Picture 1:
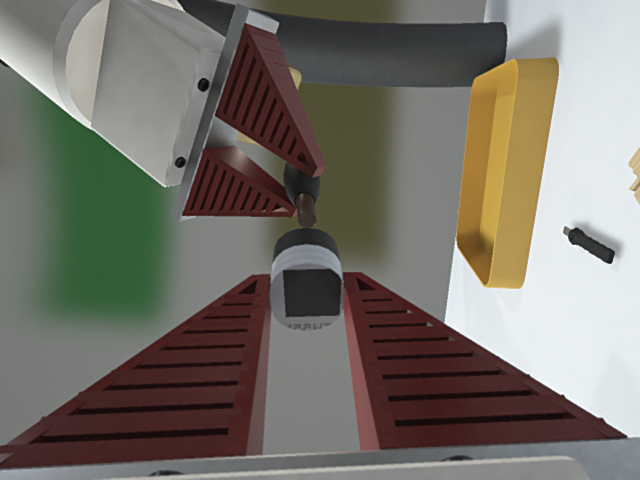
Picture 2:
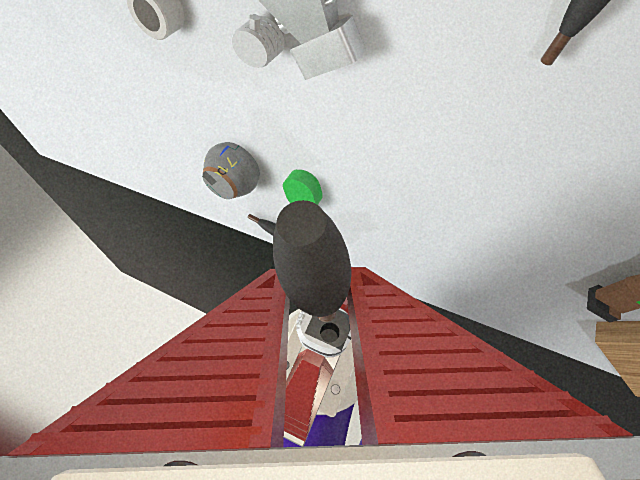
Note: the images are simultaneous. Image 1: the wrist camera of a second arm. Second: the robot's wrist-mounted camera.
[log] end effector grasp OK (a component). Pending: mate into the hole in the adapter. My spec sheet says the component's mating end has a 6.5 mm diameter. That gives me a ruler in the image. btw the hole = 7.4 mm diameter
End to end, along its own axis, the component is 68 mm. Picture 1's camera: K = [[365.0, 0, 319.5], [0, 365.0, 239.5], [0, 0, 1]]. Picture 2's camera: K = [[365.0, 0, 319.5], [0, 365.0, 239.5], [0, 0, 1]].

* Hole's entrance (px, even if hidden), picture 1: (301,250)
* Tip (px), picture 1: (307,219)
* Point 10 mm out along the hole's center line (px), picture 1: (300,231)
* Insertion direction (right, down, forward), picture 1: [0.05, 0.55, -0.83]
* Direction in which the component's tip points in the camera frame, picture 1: [0.09, 0.49, -0.87]
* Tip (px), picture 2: (326,312)
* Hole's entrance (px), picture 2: (329,332)
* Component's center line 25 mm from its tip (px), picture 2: (320,292)
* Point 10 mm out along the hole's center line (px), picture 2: (330,327)
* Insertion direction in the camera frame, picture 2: [-0.01, 0.39, 0.92]
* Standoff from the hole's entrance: 21.6 mm
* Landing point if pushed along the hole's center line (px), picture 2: (324,323)
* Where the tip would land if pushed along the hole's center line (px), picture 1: (308,258)
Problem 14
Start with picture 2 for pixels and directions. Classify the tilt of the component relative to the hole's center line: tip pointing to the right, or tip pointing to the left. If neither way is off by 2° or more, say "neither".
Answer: Right
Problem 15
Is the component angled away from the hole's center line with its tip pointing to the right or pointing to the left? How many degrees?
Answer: 5° right
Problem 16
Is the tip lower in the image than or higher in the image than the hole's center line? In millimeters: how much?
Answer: 3.2 mm higher
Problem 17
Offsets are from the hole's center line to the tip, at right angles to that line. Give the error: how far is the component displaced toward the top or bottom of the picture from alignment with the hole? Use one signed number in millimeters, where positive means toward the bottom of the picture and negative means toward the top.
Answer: -3.2 mm
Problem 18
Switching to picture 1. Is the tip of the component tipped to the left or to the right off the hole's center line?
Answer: Right
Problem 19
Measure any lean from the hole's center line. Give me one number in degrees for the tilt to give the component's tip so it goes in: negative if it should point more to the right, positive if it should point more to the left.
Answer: +2°
